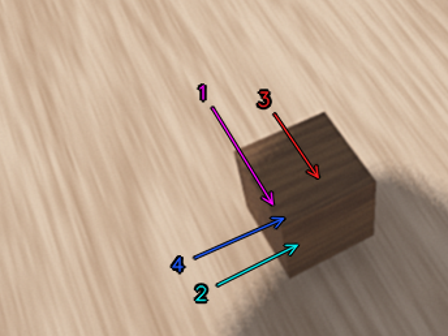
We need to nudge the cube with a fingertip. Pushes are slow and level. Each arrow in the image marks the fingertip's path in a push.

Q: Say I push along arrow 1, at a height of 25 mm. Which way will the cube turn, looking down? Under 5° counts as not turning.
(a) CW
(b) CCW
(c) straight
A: b
